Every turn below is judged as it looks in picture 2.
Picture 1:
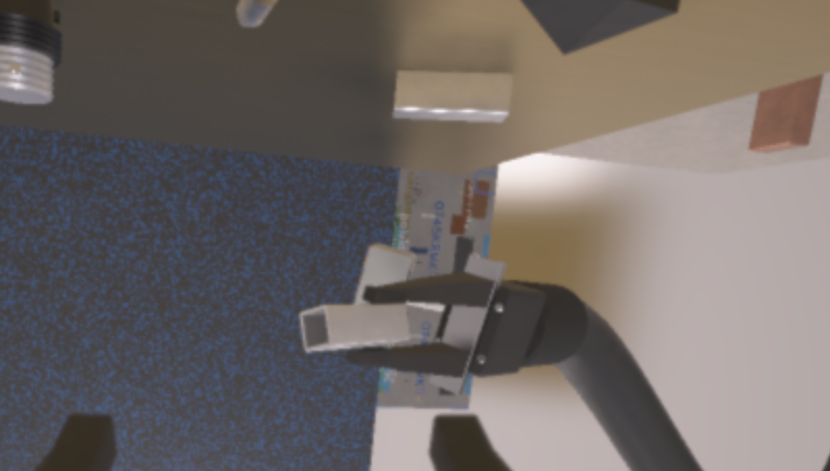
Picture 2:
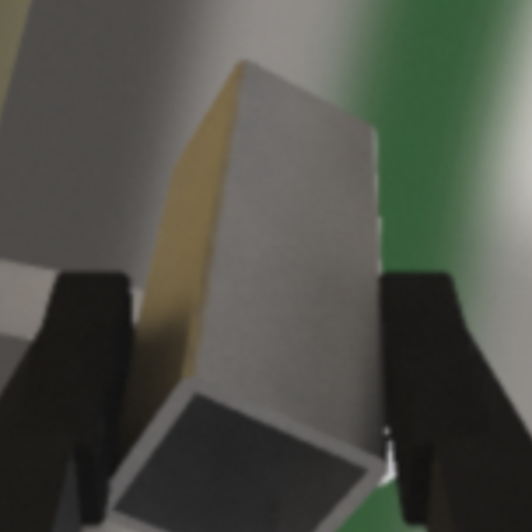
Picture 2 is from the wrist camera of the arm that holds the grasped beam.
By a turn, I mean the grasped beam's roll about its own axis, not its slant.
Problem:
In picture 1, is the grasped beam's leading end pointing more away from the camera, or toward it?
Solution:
Toward

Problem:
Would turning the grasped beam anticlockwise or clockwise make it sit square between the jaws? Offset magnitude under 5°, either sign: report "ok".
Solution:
Anticlockwise
